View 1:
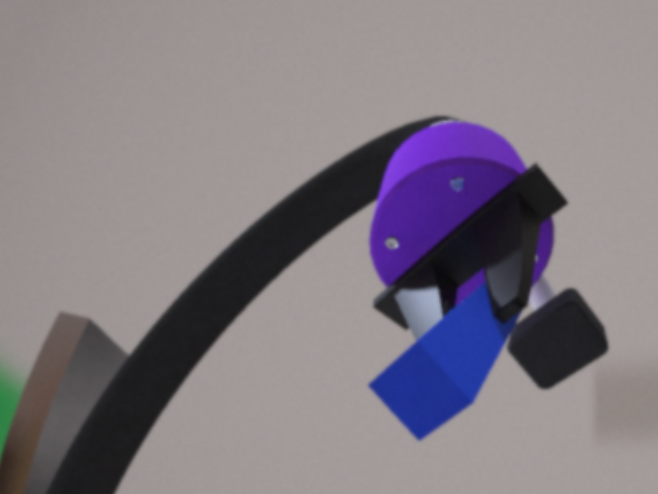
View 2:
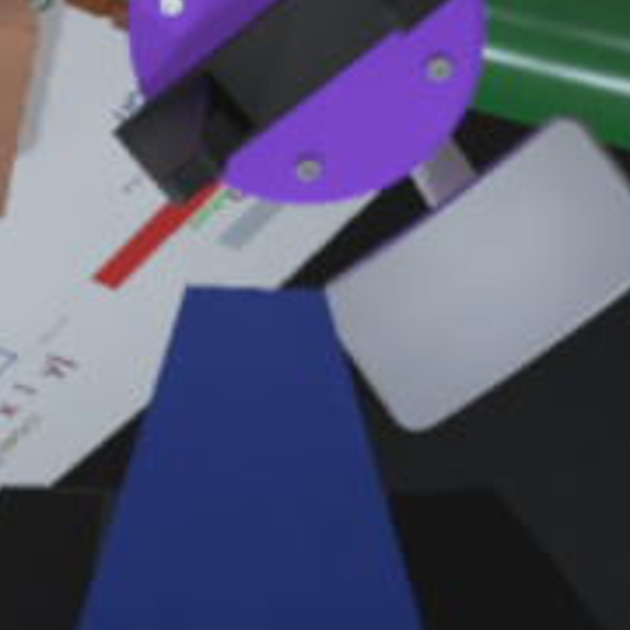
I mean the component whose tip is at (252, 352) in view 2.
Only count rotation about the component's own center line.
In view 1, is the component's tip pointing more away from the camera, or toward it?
Toward
